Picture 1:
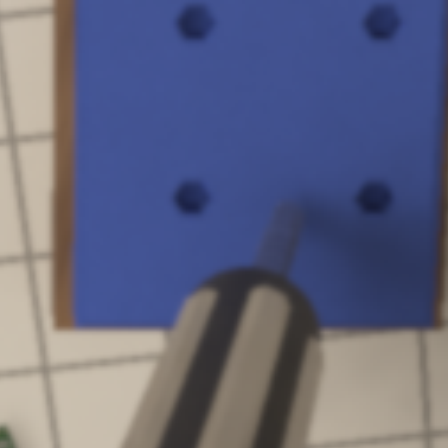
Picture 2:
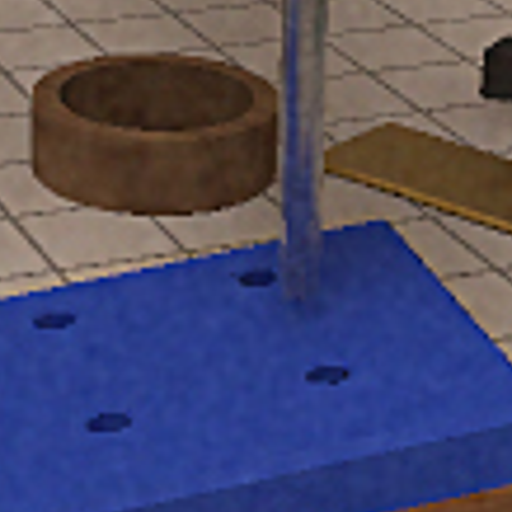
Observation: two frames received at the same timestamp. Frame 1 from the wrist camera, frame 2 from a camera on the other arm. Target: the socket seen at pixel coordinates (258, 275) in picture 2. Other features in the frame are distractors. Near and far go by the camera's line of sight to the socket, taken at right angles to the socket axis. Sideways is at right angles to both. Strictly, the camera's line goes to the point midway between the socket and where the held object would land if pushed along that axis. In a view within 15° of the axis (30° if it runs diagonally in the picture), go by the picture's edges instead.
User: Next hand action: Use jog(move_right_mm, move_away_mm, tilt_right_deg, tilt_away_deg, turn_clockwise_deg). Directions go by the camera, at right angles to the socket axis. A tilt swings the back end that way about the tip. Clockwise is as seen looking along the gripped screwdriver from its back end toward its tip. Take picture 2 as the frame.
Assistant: jog(-4.1, 10.6, -4, 12, 0)
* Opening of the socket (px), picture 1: (375, 199)
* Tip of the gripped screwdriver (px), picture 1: (288, 215)
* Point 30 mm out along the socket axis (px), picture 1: (422, 277)
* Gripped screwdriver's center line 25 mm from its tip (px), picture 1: (266, 281)
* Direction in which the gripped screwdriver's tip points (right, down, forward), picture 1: [0.22, -0.25, 0.94]
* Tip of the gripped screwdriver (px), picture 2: (298, 289)
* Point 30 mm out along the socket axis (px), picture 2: (236, 5)
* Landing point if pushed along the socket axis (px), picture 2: (300, 318)
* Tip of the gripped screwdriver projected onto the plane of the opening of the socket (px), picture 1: (284, 207)
